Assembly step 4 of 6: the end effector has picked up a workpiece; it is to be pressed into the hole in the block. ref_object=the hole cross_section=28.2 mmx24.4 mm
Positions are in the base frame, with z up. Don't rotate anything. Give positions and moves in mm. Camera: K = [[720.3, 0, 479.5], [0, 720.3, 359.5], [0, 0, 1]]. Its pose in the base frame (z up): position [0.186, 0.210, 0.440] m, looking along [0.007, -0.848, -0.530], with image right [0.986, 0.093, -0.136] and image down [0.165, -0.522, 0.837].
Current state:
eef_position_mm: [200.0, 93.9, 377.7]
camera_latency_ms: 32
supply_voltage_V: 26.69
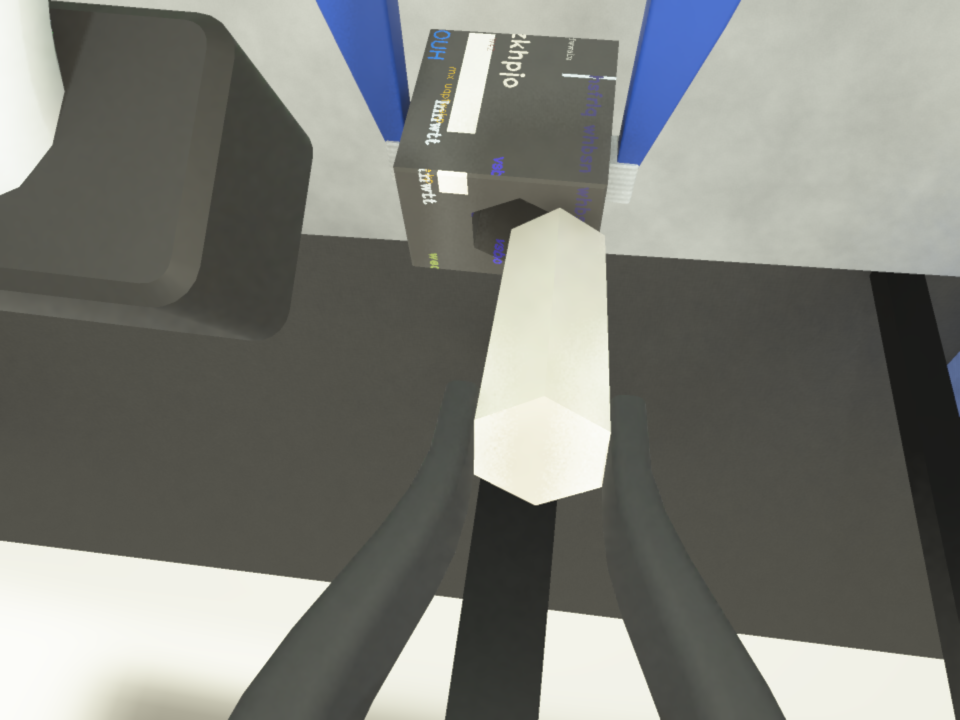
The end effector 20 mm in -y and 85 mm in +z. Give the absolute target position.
[200.0, 73.9, 462.7]

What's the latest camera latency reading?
32 ms
